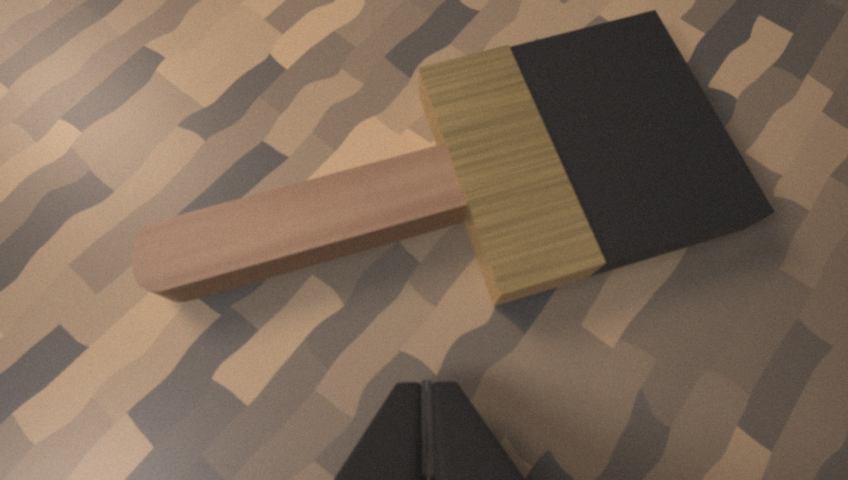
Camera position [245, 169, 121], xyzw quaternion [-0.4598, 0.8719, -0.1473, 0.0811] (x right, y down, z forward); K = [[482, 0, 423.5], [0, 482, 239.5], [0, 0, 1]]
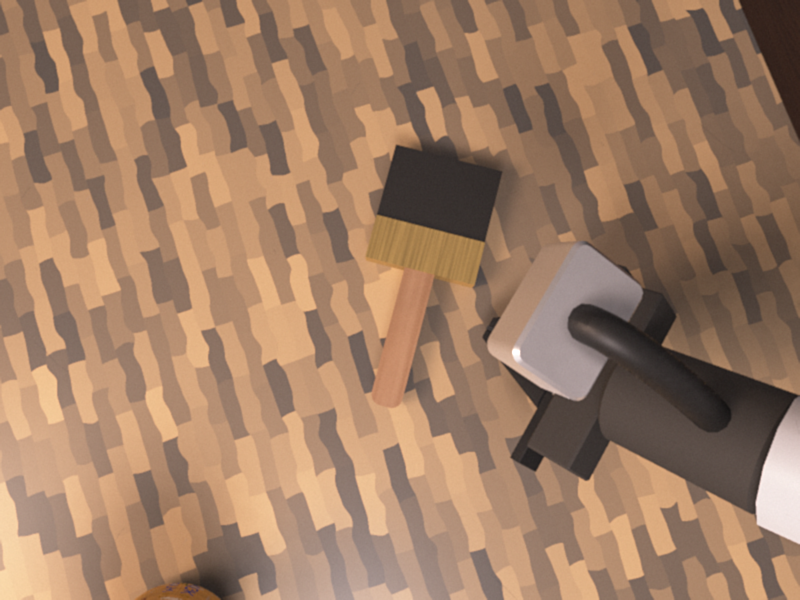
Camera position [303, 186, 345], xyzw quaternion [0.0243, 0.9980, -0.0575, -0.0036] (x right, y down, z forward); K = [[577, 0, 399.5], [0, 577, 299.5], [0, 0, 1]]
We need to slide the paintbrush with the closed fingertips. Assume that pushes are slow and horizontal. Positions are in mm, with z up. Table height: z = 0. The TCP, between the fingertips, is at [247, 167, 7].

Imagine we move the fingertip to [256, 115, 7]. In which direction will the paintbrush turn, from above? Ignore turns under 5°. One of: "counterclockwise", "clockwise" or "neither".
counterclockwise
